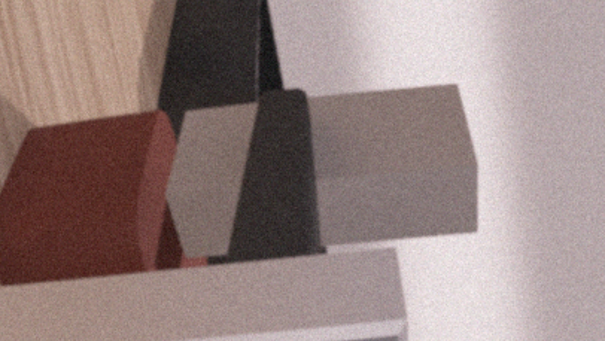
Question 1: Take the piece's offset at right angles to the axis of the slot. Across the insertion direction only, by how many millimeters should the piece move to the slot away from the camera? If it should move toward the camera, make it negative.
+22.3 mm
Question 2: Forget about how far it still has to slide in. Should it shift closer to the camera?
No
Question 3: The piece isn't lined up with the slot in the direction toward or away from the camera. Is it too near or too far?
Too near
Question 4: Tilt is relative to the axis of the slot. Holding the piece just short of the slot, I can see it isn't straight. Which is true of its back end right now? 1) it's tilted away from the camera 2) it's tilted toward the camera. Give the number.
2
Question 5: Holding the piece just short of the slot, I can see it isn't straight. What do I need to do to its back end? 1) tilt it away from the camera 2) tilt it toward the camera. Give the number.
1
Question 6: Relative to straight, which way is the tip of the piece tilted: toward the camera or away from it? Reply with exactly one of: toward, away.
away
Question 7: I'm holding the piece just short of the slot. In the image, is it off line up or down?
up
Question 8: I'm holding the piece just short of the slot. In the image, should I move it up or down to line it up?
down
